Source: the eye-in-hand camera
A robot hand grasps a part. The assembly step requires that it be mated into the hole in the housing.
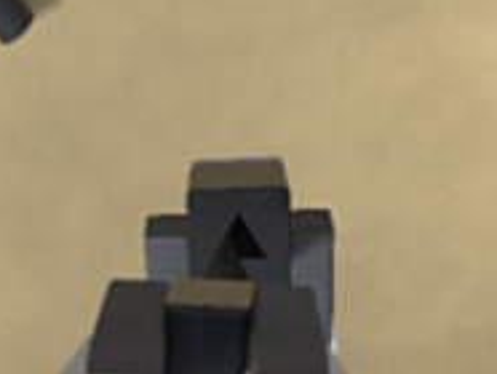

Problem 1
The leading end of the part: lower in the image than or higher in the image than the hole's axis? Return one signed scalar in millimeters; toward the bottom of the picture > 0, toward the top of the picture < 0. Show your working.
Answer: Tip at [226, 262], hole at [239, 243]
Gap along the axis ≈ 11.2 mm
Pushed straight in, it lands at [226, 244]
Its miss has a component of 0.8 px toward the bottom of the picture
Scale that way ≈ 5.94 px/mm
Offset = 0.8 / 5.94 = 0.1 mm
Final answer: 0.1
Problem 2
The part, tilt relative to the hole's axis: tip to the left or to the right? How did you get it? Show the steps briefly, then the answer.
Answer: Tip at [226, 262]
30 mm back along its center line: [212, 317]
If it were straight, that would be at [226, 325]
The difference has a component of 14.5 px to the left
At about 7.67 px/mm, that's 14.5 / 7.67 = 1.9 mm
Its tail end leans asin(1.9 / 30) = 4° that way, so its tip points to the right
Final answer: Right
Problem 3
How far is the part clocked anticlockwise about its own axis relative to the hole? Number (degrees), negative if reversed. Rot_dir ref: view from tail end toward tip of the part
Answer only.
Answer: -4
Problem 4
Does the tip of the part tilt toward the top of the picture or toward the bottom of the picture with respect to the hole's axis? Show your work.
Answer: Tip at [226, 262]
30 mm back along its center line: [212, 317]
If it were straight, that would be at [226, 325]
The difference has a component of 7.1 px toward the top of the picture
At about 7.27 px/mm, that's 7.1 / 7.27 = 1.0 mm
Its tail end leans asin(1.0 / 30) = 2° that way, so its tip points toward the bottom of the picture
Final answer: Down
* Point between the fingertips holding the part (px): [209, 317]
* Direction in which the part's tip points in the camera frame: [0.11, -0.33, 0.94]
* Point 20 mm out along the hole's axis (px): [241, 278]
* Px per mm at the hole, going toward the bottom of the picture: 5.9
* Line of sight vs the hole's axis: 15 degrees
